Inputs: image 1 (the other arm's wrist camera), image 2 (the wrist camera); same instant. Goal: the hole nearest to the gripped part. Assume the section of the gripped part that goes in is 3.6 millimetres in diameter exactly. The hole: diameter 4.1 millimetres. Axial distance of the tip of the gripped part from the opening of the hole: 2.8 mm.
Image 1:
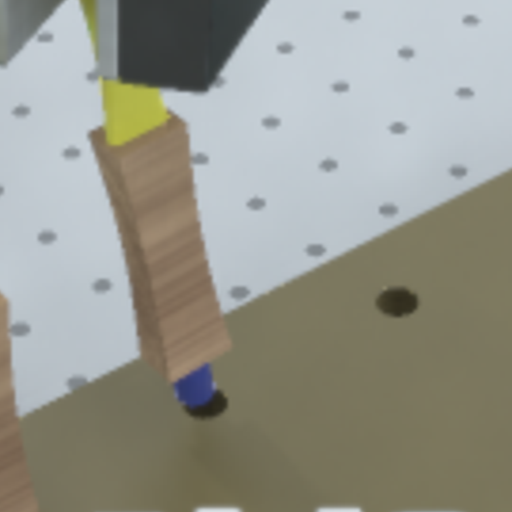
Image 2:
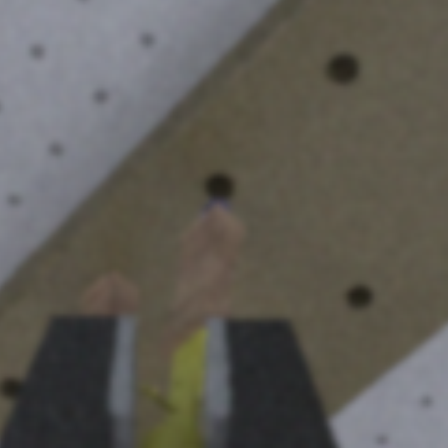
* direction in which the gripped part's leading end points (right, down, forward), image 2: [0.10, -0.57, 0.82]
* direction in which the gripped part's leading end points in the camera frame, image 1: [0.11, 0.78, 0.62]
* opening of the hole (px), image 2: (219, 188)
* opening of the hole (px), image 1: (204, 402)
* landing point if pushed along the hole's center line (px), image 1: (197, 415)
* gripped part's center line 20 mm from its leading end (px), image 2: (202, 295)
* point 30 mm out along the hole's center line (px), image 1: (186, 145)
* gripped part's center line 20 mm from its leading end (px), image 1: (158, 223)
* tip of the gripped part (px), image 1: (195, 393)
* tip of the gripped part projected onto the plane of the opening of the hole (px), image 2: (217, 199)

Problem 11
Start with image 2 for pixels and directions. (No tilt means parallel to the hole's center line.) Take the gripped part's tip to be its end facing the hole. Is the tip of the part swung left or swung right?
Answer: It's swung right.

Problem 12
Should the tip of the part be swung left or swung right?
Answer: It should be swung left.

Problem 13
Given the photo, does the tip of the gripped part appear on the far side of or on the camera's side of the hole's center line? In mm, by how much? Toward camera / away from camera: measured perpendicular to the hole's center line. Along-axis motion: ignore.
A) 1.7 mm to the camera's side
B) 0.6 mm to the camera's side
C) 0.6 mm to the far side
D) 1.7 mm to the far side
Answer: D

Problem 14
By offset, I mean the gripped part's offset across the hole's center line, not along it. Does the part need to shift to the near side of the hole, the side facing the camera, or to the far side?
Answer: near
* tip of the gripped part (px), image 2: (217, 210)

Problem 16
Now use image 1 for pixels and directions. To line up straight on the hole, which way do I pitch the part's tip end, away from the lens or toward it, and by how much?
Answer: Away from the lens, 2°

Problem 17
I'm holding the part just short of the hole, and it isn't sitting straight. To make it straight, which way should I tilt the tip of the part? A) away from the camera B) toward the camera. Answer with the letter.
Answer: A
